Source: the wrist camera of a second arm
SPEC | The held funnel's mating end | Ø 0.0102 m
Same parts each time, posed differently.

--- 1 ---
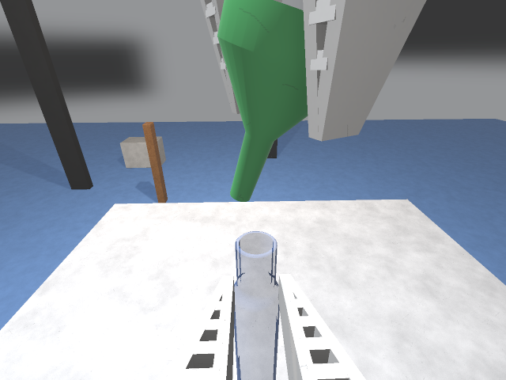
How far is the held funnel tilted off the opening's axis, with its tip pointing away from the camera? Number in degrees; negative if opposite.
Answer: 7
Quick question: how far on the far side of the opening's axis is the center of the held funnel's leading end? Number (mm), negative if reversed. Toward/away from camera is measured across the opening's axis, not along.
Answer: 10.5
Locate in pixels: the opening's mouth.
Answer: (256, 242)
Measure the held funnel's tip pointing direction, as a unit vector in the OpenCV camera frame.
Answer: [-0.29, 0.81, 0.51]
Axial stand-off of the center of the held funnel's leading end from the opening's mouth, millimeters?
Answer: 14.7 mm

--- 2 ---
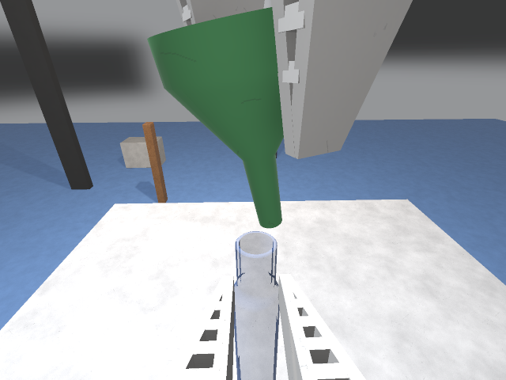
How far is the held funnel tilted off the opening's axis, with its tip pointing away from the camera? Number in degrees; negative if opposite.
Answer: 6
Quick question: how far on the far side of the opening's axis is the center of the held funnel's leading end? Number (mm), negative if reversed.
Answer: -1.2
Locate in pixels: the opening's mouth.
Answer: (256, 242)
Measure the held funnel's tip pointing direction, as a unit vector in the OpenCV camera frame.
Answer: [0.18, 0.84, 0.51]
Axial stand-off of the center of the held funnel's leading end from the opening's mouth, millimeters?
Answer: 10.7 mm

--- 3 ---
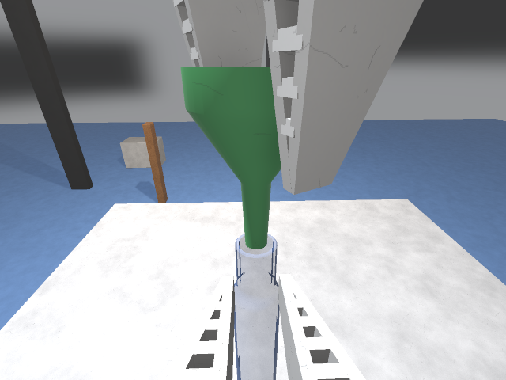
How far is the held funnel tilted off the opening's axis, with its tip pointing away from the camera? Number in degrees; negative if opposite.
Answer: 0
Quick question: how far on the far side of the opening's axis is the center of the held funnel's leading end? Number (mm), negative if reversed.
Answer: 0.0
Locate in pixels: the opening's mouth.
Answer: (256, 242)
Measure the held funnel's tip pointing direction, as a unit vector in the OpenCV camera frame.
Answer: [0.01, 0.90, 0.44]
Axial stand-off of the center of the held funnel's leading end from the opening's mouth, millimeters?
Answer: 0.1 mm

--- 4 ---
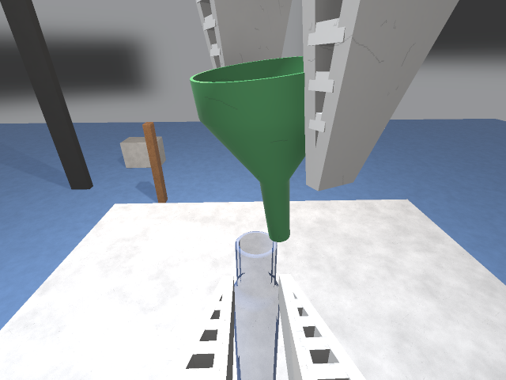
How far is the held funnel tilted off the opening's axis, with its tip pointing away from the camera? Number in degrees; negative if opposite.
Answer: 6
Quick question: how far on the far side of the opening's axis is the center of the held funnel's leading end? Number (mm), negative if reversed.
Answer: 4.5
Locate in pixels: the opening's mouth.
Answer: (256, 242)
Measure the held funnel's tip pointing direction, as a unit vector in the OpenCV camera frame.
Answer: [0.12, 0.84, 0.52]
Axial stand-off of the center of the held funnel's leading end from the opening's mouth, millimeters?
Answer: 0.8 mm

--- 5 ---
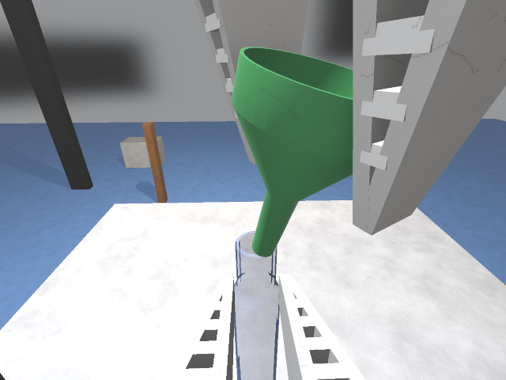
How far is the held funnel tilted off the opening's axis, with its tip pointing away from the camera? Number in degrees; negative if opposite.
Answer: 10
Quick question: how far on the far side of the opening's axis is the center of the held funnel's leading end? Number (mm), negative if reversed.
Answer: -4.5
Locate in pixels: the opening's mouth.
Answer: (256, 242)
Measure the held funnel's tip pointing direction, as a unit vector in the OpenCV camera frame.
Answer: [-0.22, 0.78, 0.58]
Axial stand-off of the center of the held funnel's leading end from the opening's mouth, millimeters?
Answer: 1.3 mm

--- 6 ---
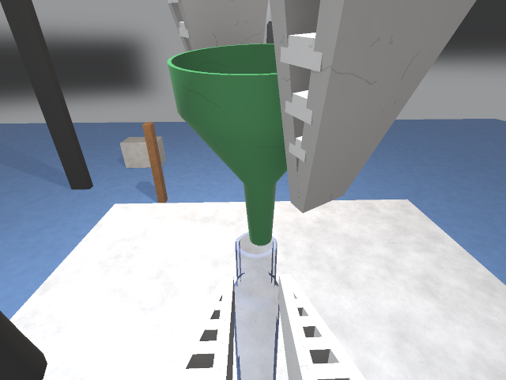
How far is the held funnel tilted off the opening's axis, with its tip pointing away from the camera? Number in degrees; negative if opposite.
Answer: 10
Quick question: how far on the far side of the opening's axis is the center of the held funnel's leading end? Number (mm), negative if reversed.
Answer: -1.2
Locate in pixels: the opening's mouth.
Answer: (256, 242)
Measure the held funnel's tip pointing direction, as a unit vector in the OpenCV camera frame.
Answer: [0.03, 0.81, 0.59]
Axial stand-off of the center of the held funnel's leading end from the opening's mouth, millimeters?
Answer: 3.5 mm

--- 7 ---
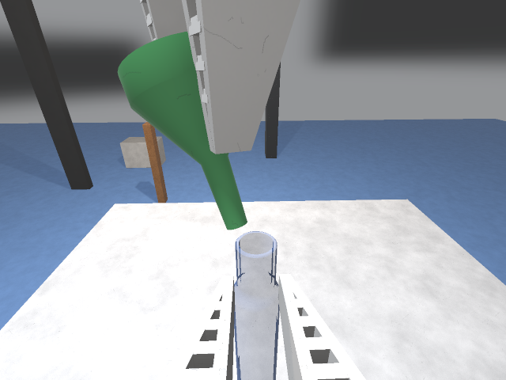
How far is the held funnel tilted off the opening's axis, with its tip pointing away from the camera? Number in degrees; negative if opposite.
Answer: -16
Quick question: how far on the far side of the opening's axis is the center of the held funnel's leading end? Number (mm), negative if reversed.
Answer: 2.7
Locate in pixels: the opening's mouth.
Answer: (256, 242)
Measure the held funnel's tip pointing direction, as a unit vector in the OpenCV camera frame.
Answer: [0.31, 0.94, 0.17]
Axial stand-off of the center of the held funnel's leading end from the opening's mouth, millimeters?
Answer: 6.3 mm

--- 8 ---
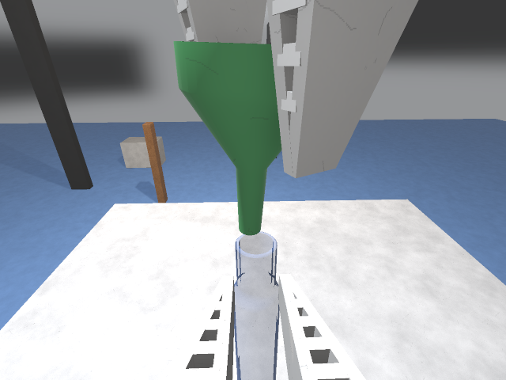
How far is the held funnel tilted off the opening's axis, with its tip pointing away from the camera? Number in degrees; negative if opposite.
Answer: 4
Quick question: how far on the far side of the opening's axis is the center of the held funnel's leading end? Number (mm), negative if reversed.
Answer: 1.4
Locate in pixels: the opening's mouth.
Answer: (256, 242)
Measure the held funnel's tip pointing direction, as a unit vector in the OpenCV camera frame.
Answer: [-0.03, 0.86, 0.50]
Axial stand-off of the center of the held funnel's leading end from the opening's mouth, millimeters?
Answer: 5.6 mm
